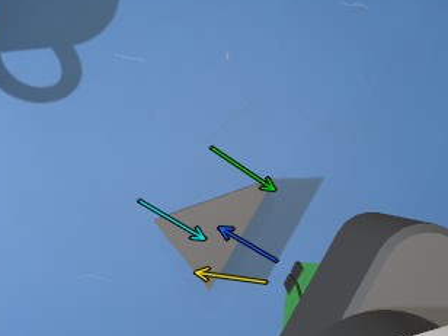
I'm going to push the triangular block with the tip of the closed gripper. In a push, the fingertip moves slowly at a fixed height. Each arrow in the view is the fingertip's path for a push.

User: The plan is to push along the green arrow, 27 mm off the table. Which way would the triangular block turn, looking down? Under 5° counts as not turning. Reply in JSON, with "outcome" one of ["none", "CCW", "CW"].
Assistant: {"outcome": "CW"}
